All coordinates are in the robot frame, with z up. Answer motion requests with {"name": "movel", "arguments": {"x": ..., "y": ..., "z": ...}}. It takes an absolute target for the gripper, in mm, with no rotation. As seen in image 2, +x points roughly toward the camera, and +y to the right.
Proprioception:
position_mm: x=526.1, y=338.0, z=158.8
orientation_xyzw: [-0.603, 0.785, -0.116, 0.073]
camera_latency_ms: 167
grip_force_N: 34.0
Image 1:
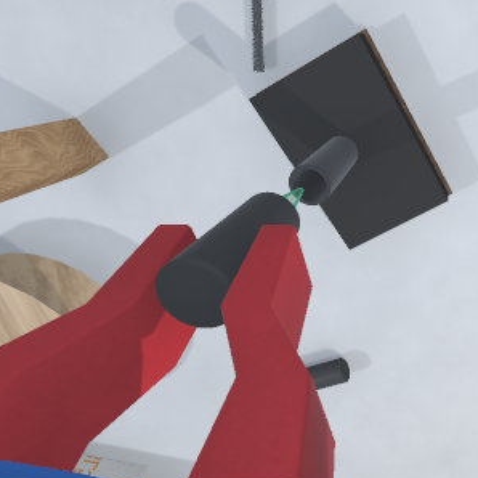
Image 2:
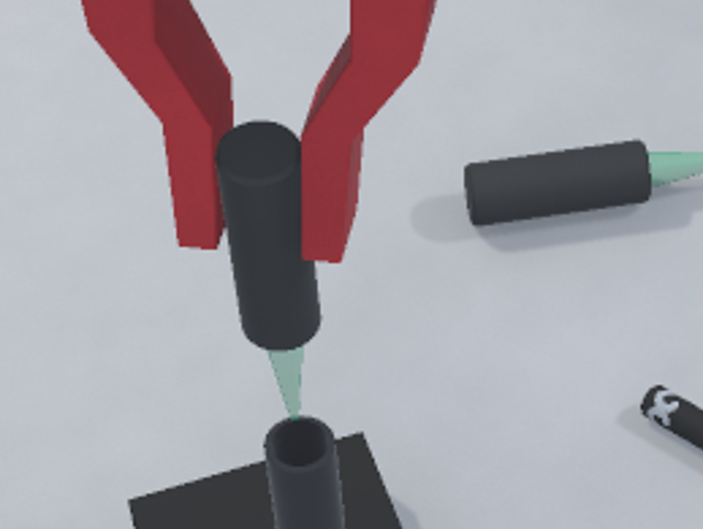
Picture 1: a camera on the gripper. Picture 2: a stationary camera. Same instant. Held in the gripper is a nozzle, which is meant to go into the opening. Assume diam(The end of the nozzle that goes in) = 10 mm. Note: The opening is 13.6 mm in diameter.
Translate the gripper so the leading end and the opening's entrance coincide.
{"name": "movel", "arguments": {"x": 524.6, "y": 338.4, "z": 147.4}}
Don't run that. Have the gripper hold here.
{"name": "movel", "arguments": {"x": 526.1, "y": 338.0, "z": 158.8}}
